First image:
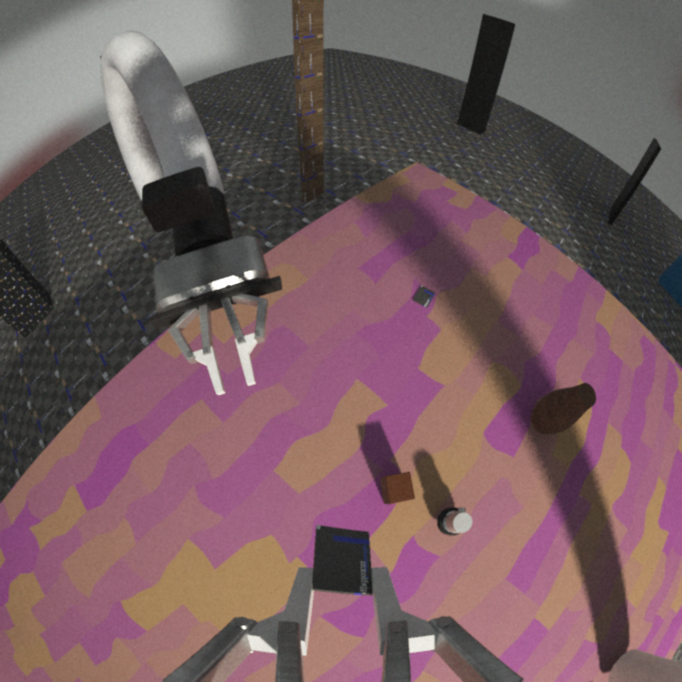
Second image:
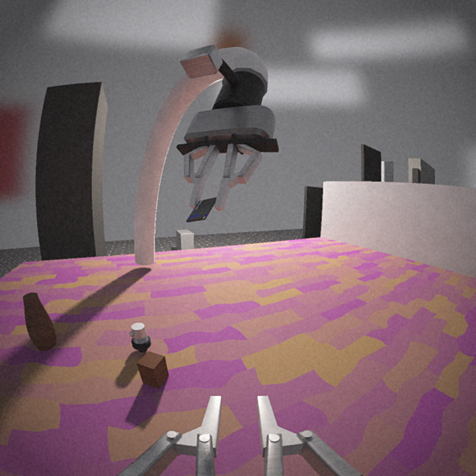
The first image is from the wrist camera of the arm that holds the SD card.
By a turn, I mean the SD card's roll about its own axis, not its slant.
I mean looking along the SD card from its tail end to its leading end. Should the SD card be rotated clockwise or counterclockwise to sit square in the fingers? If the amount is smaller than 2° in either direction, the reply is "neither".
counterclockwise
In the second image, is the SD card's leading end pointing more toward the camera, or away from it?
toward
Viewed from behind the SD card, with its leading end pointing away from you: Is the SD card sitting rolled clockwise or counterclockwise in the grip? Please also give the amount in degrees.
clockwise, 15°
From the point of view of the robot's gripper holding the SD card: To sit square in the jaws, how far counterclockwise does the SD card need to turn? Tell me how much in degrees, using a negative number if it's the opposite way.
15
